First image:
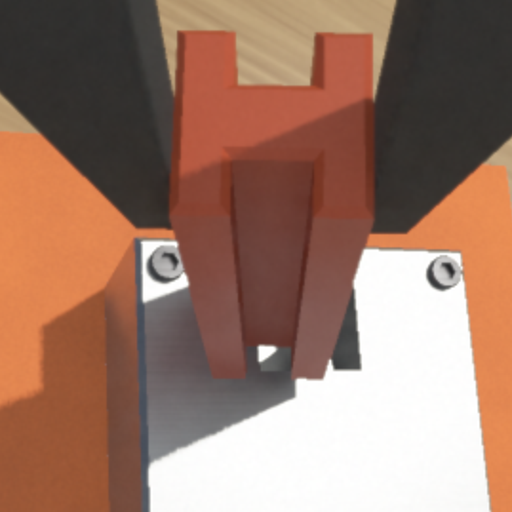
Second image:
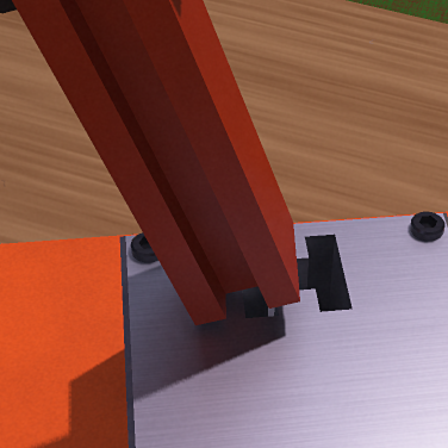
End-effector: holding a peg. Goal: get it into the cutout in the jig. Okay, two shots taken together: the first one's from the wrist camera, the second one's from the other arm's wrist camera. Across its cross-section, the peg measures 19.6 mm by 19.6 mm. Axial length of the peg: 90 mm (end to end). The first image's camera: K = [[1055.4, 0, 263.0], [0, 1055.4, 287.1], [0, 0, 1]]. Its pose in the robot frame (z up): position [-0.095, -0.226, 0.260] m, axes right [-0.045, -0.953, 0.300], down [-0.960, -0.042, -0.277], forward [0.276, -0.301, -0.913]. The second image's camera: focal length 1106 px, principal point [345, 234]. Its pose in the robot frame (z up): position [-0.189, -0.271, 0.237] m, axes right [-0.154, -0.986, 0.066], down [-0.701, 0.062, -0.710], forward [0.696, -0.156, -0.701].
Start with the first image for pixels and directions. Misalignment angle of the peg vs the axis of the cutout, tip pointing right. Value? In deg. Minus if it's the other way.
18

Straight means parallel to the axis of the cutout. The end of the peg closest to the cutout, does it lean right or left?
It leans right.

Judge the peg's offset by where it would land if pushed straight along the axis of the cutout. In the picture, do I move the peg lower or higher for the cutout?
Move it higher in the picture.

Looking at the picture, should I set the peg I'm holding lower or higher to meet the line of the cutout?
higher

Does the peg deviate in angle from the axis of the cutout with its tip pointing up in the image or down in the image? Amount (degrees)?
2 deg up

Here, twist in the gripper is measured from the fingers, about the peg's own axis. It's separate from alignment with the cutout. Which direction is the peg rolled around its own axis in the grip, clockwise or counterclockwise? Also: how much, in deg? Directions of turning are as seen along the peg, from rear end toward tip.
0 deg

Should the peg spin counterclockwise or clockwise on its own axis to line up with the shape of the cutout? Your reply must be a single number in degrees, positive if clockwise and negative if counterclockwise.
-5

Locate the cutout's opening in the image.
[308, 318]

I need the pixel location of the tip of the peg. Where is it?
[269, 326]

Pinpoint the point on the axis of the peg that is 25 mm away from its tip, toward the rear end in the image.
[270, 290]

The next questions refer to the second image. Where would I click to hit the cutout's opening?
[292, 274]

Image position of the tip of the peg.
[247, 275]

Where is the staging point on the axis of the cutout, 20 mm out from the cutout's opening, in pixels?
[295, 197]

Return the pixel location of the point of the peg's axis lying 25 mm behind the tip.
[203, 184]

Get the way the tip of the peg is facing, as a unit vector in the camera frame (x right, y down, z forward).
[0.23, 0.65, 0.73]

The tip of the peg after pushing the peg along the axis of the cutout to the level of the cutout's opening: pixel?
[247, 288]

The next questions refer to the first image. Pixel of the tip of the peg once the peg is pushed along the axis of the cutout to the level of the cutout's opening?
[263, 330]

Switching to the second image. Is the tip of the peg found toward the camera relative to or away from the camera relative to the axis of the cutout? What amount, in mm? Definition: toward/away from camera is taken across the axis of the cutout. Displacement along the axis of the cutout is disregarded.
4 mm toward
